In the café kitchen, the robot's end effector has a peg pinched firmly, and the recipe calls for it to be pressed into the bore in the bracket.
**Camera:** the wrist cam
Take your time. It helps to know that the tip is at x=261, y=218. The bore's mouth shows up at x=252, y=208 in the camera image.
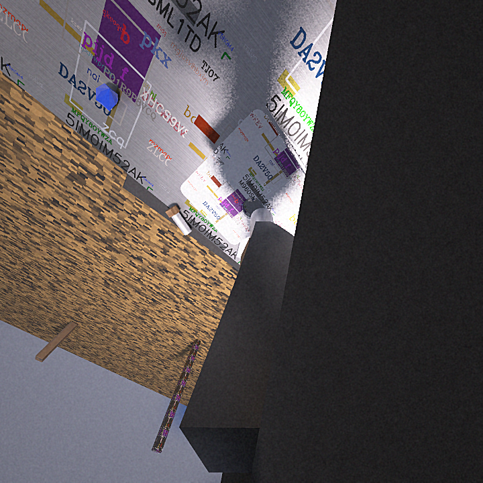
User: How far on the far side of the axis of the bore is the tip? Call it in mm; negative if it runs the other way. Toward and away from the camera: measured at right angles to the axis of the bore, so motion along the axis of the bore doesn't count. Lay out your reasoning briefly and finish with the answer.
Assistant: Tip at x=261, y=218, bore at x=252, y=208
Gap along the axis ≈ 23.7 mm
Pushed straight in, it lands at x=263, y=206
Its miss has a component of 5.0 px towards the camera
Scale that way ≈ 1.12 px/mm
Offset = 5.0 / 1.12 = 4.5 mm
So: -4.5
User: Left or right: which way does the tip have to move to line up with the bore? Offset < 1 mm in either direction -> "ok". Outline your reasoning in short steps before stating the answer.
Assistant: Tip at x=261, y=218, bore at x=252, y=208
Gap along the axis ≈ 23.7 mm
Pushed straight in, it lands at x=263, y=206
Its miss has a component of 10.4 px right
Scale that way ≈ 1.19 px/mm
Offset = 10.4 / 1.19 = 8.7 mm
So: left
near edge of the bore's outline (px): x=254, y=198
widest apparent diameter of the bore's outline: 21 px
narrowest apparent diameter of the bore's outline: 20 px
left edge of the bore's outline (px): x=242, y=206
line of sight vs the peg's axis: 25°
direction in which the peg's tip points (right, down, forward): [0.07, -0.54, 0.84]
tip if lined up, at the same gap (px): x=248, y=221
